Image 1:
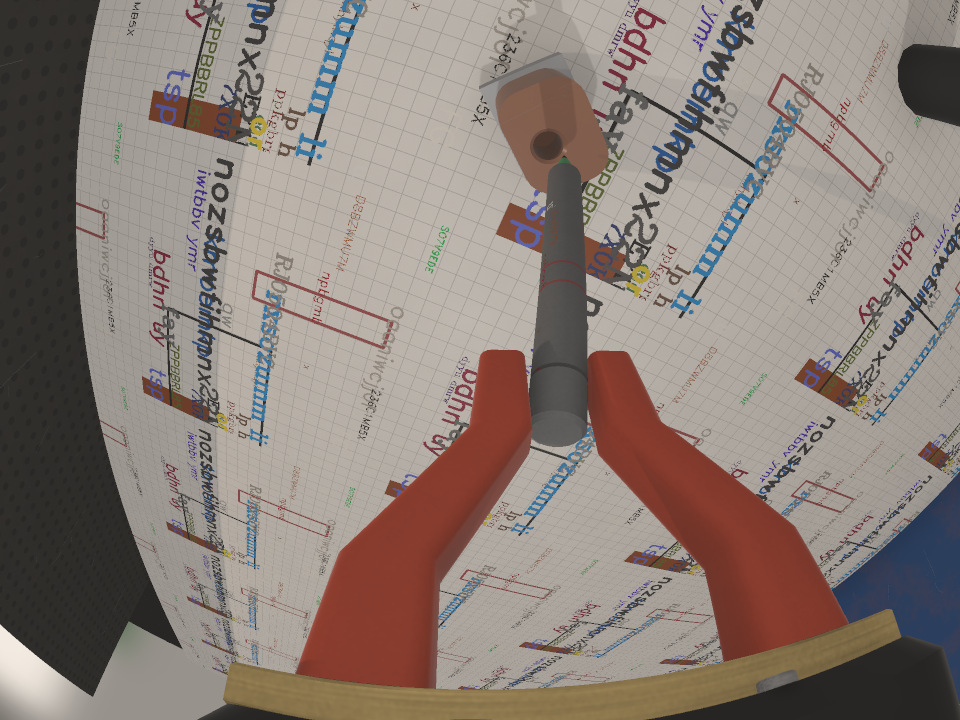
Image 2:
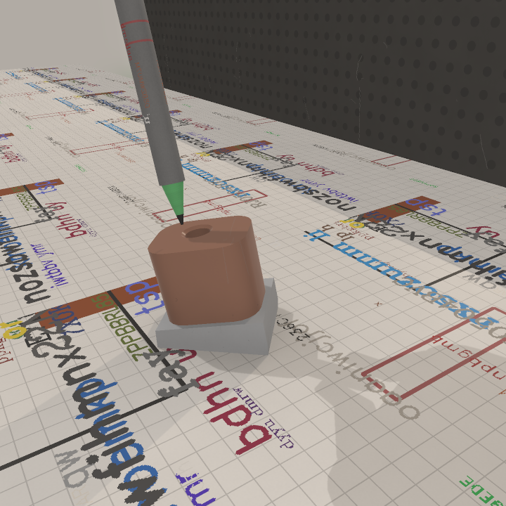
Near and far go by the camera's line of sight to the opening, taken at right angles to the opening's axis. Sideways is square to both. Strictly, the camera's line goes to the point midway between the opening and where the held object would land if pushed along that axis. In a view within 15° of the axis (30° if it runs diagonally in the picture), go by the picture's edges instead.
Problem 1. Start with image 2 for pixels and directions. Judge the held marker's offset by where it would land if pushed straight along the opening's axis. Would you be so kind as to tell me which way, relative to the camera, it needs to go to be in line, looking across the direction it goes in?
Away from the camera

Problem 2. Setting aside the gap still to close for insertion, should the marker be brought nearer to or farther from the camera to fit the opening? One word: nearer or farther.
farther

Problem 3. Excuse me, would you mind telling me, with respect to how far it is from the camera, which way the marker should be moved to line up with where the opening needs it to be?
Farther from the camera

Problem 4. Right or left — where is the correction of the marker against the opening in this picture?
Right

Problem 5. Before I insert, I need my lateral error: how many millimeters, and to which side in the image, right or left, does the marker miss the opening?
6 mm, left

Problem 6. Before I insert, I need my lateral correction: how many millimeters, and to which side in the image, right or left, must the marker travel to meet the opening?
6 mm, right

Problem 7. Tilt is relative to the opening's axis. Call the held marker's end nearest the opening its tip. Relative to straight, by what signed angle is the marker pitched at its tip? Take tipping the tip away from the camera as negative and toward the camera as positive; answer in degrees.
+11°
